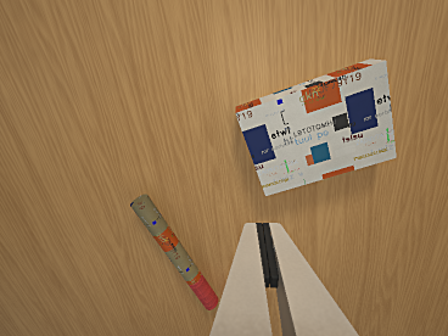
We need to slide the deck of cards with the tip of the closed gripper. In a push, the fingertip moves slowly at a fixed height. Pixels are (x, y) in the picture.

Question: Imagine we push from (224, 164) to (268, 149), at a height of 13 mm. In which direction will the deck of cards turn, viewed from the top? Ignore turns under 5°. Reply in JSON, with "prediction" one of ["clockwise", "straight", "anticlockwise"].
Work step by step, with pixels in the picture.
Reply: In the picture, it goes mostly right.
The center of mass is at (314, 131).
The push's line passes through the center of mass.
Pushing right, through the center of mass, slides it with almost no turn.
Answer: {"prediction": "straight"}
